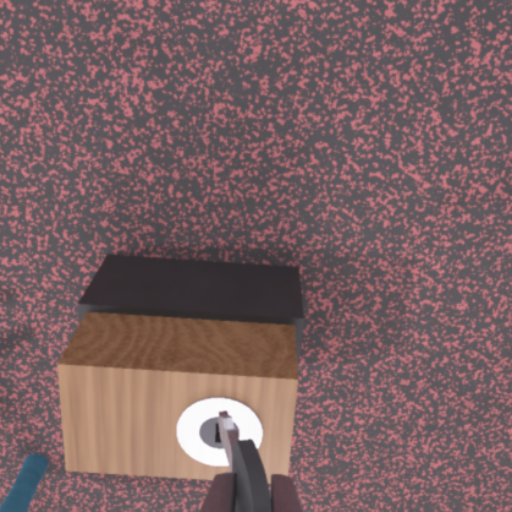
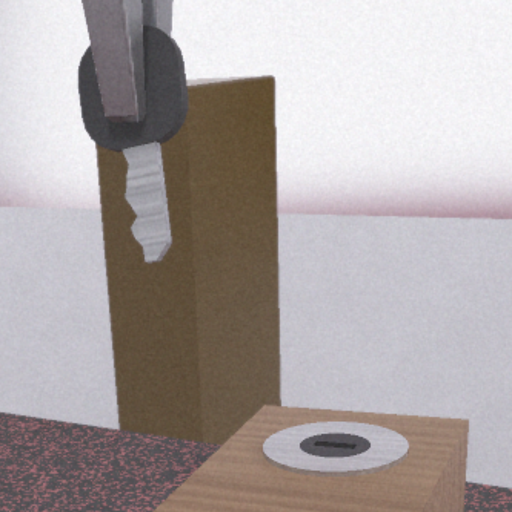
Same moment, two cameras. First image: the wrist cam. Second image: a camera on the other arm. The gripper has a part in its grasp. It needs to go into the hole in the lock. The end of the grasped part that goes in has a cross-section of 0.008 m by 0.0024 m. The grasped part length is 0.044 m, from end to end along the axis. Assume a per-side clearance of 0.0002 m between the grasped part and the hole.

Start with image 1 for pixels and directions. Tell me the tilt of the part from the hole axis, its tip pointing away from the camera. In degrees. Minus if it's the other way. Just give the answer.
11
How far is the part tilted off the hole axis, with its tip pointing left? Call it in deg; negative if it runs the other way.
13
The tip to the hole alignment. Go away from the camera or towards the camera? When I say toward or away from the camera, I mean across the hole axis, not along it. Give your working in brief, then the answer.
Image 1: tip at [222, 414], hole at [219, 433]
Image 2: tip at [153, 261], hole at [334, 445]
Let g be the gap along the axis, d the offset away from image 1's camera, and s the offset to the right in image 1
s ≈ 0.4 mm
In image 1 it looks -4.4 mm out along the axis: 0.68 g + 0.74 d = -4.4
In image 2 it looks 37.0 mm out along the axis: 0.94 g - 0.11 d + 0.33 s = 37.0
Solving: g = 34.8 mm, d = -37.9 mm
Answer: Away
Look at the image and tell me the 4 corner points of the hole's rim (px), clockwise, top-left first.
[215, 422], [224, 423], [223, 442], [214, 442]
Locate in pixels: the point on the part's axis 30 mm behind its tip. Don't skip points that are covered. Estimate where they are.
[247, 493]
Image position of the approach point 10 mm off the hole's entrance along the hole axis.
[216, 455]
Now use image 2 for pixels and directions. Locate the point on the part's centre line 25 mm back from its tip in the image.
[137, 132]
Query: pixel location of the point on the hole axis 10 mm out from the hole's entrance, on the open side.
[335, 396]
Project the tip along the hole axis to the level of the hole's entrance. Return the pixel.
[163, 427]
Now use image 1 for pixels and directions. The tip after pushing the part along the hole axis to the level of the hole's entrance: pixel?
[231, 337]
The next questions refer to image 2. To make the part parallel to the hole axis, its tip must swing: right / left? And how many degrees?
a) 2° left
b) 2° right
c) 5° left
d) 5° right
c
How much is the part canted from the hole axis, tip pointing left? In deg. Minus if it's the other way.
-5
